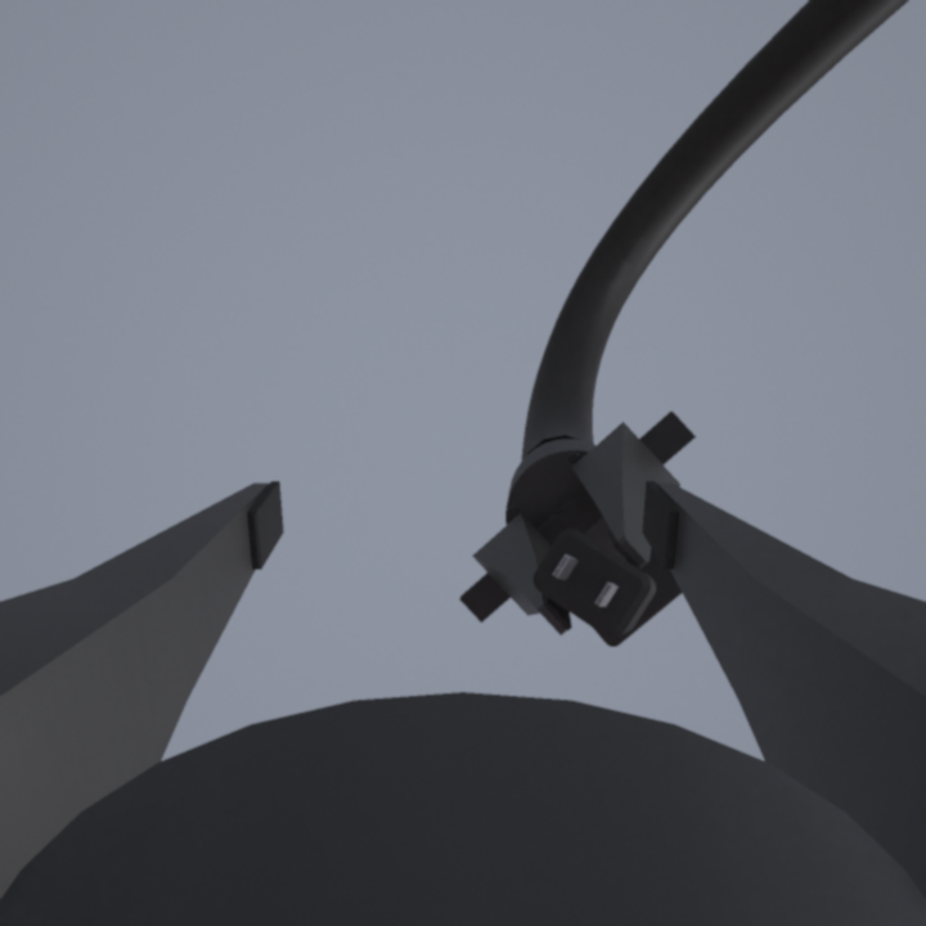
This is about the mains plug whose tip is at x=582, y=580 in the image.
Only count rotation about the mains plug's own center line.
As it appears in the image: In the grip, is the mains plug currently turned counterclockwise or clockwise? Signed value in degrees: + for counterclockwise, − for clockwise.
+17.1

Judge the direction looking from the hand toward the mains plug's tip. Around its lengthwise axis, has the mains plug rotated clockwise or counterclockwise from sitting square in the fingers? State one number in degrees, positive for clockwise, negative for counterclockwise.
+17.1

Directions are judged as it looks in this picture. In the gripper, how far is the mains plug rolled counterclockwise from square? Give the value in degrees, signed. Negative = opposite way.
+17.1
